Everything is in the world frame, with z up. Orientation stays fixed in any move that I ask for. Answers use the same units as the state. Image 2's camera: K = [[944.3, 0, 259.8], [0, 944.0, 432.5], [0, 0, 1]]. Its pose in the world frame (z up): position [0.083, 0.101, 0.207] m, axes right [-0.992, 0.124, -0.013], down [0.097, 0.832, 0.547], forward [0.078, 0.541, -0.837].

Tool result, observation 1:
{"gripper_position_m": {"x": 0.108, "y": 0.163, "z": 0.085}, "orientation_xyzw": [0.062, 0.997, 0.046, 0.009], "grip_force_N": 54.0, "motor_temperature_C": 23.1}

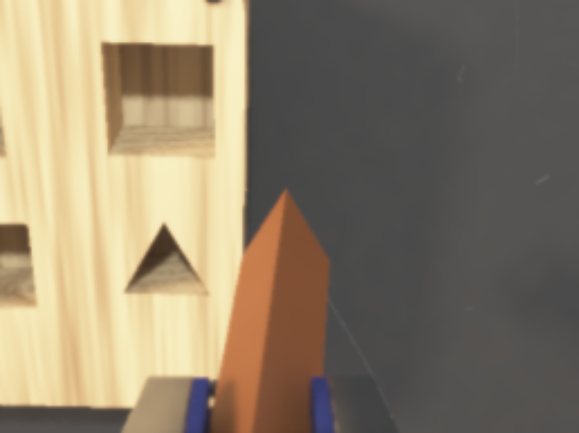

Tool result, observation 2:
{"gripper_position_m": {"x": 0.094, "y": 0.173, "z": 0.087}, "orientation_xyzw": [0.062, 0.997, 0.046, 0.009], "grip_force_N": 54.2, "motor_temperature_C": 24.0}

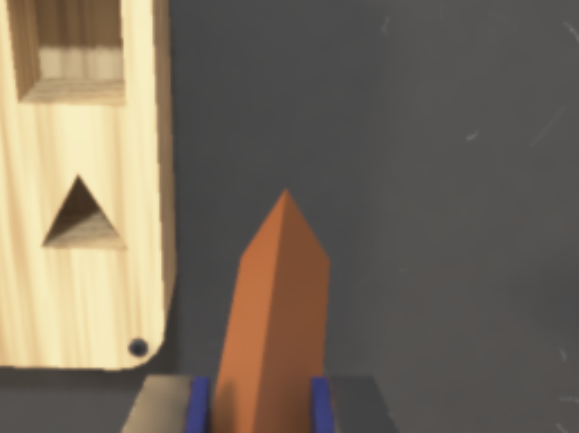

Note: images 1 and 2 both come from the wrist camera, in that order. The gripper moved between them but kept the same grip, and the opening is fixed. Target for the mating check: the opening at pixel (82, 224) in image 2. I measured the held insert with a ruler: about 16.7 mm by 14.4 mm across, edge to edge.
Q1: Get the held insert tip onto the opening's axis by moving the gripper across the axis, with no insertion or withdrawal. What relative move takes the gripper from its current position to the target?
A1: {"x": 0.040, "y": -0.003, "z": 0.000}

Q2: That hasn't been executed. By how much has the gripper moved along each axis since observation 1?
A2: {"x": -0.014, "y": 0.010, "z": 0.002}
